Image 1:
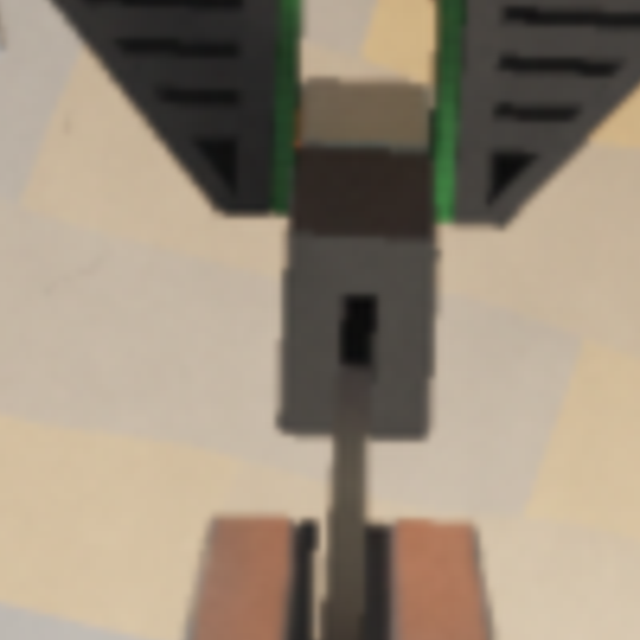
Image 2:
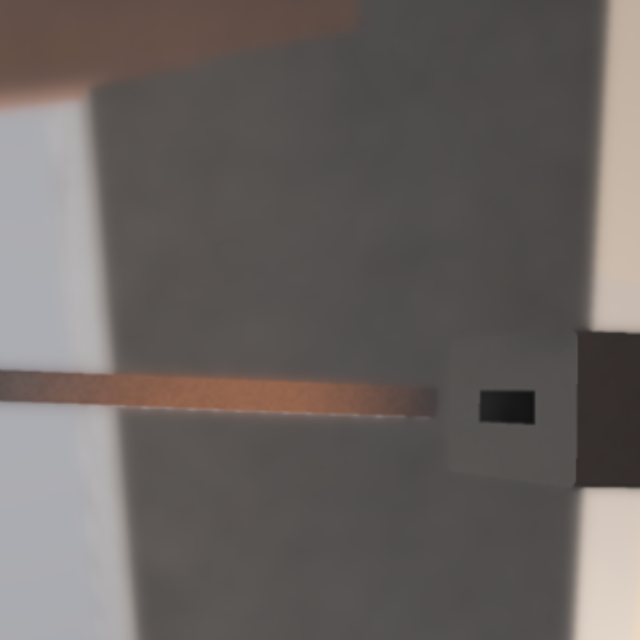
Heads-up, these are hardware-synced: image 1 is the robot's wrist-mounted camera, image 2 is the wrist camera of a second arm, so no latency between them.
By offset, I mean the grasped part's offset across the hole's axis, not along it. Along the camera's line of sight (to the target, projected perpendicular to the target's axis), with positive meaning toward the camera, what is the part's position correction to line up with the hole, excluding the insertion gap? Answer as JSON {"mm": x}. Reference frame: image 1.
{"mm": 3}
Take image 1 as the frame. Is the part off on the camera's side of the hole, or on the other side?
the other side
